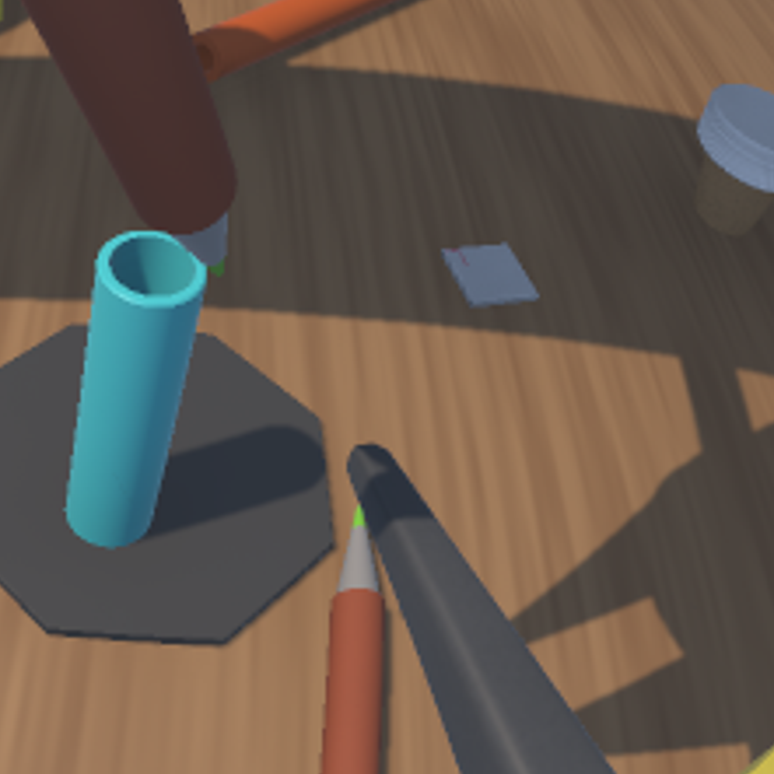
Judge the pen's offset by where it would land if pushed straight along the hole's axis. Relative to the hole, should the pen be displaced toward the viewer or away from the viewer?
Away from the viewer

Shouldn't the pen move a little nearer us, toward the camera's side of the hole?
No

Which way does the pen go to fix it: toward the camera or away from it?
Away from the camera, 33 mm.

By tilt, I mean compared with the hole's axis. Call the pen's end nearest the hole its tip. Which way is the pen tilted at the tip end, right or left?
Right

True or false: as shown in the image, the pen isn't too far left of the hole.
True

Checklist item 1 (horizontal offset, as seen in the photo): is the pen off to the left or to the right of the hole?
Right

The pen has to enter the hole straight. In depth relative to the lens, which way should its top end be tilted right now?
Away from the lens
